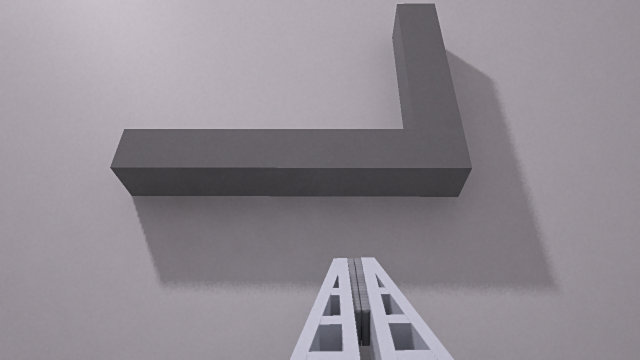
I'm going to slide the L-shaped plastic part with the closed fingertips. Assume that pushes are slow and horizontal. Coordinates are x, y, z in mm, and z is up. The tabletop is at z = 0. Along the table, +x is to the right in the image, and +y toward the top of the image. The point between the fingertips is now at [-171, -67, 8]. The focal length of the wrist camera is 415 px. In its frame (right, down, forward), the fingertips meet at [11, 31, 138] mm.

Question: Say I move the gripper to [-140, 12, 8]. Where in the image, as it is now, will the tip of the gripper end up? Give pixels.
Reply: [416, 99]

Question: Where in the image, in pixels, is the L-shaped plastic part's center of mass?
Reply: [346, 126]

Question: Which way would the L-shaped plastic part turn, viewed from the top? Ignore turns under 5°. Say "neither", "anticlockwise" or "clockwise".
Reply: anticlockwise

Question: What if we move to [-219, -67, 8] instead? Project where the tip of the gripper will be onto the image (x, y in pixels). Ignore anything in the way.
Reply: [208, 274]

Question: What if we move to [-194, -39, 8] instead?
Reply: [288, 201]
